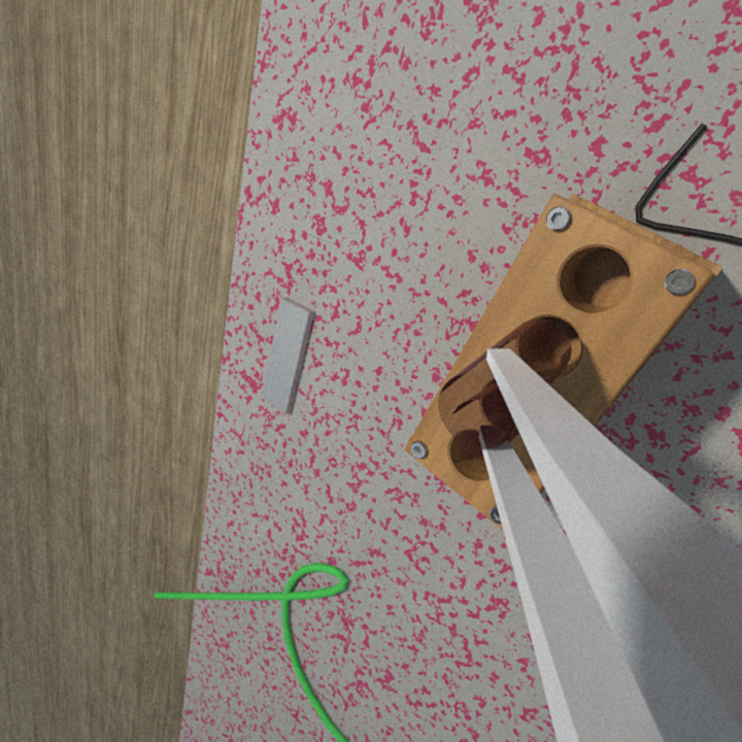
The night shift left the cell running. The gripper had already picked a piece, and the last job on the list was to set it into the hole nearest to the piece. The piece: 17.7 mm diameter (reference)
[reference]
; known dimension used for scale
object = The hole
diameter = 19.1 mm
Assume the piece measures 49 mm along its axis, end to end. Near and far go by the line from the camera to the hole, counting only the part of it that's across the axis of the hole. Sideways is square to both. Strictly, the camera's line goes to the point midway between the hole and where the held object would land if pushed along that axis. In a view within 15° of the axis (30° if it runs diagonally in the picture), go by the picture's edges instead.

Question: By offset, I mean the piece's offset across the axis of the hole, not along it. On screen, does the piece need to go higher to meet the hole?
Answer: No
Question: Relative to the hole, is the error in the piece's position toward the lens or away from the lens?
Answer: Toward the lens
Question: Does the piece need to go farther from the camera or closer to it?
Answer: Farther from the camera, by 1.4 mm.
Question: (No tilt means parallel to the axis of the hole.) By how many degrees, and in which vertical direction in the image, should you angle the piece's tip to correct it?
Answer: 5° down
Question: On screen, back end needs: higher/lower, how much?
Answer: Higher, 5°
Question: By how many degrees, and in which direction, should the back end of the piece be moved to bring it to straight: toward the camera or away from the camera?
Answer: 5°, toward the camera
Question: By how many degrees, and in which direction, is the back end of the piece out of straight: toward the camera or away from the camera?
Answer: 5°, away from the camera
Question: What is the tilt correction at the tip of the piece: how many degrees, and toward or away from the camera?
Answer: 5° away from the camera
